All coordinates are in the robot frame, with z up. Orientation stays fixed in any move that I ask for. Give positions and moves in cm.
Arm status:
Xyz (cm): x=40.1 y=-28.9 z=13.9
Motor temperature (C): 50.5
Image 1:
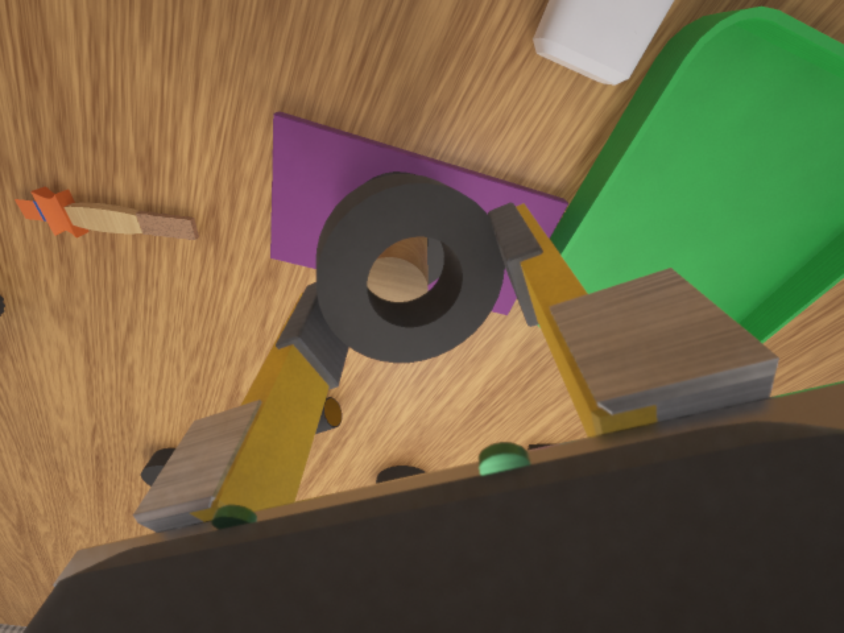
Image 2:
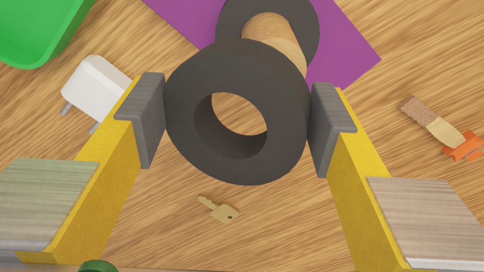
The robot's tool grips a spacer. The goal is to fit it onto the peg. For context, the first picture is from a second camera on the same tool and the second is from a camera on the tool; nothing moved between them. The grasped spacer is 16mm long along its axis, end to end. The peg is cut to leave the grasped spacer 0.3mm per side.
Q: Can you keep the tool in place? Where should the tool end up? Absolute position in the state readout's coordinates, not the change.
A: x=40.1 y=-28.9 z=13.9

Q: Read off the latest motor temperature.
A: 50.5 C
